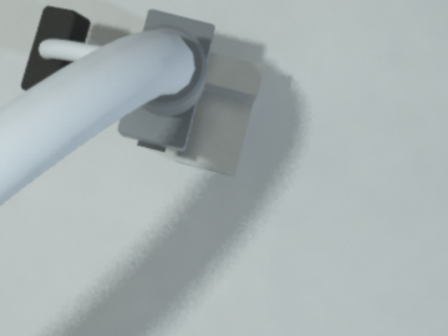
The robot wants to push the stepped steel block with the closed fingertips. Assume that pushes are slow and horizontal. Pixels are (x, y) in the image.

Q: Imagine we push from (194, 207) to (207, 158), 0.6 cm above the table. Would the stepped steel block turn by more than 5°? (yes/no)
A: no
